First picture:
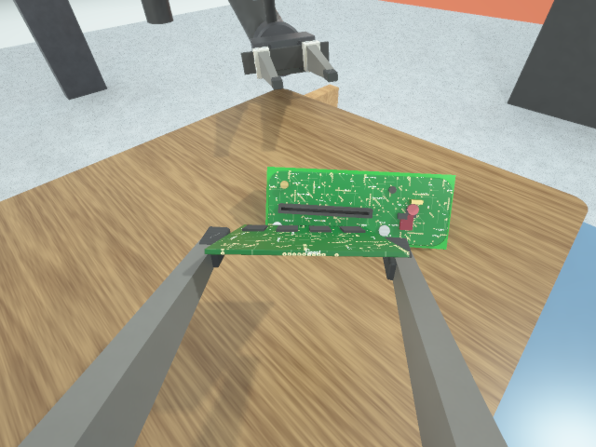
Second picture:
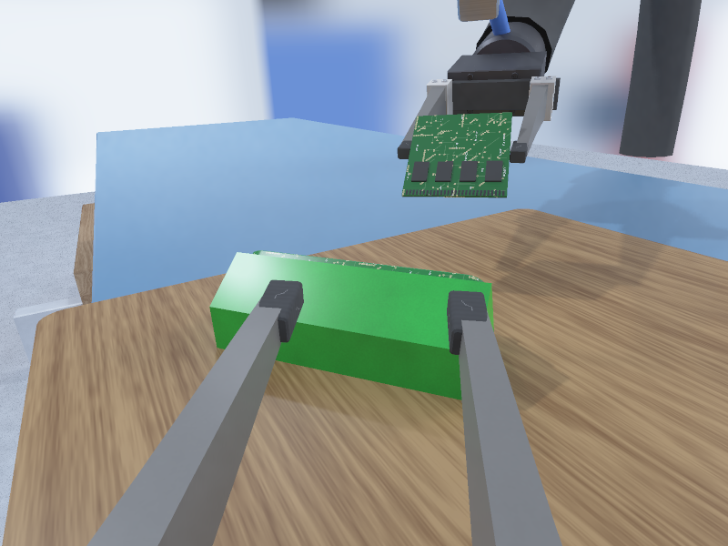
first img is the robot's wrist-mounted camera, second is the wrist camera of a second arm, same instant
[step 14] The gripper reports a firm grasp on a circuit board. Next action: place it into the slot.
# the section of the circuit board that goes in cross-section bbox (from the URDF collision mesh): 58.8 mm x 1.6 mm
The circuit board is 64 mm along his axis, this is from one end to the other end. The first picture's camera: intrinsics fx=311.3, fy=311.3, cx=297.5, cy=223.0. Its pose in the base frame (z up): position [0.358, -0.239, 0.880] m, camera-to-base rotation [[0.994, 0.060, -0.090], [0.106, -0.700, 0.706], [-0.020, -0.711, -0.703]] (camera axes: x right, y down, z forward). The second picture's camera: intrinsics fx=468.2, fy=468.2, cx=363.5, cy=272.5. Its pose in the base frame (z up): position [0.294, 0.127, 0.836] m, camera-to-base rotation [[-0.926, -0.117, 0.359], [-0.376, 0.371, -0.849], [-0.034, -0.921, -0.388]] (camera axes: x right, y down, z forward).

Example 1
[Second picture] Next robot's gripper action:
Swing the circuit board's rear end 5.8° right, pivoting on its leading end. Shift the circuit board 9 mm left and 1 mm away from the camera. Then push it straight in.
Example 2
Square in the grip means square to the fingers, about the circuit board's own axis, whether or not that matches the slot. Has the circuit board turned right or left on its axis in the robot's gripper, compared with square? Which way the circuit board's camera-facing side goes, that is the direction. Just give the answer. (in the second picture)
right
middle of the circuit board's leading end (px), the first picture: [304, 227]
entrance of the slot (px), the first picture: [324, 211]
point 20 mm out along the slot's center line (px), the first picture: [324, 215]
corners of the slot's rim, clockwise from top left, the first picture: [282, 207], [368, 212], [368, 215], [281, 210]
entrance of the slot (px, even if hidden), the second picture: [411, 281]
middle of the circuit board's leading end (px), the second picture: [452, 196]
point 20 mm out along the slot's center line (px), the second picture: [420, 249]
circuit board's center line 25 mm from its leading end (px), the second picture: [457, 162]
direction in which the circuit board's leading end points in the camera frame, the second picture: [-0.19, 0.87, -0.45]
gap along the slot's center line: 59 mm
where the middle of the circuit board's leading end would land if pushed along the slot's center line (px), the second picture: [429, 285]
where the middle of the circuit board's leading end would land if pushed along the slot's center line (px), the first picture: [310, 212]
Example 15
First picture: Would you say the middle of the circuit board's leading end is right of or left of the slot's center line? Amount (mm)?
9 mm left
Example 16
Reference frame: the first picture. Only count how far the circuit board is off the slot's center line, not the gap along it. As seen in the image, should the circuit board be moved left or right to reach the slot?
Right
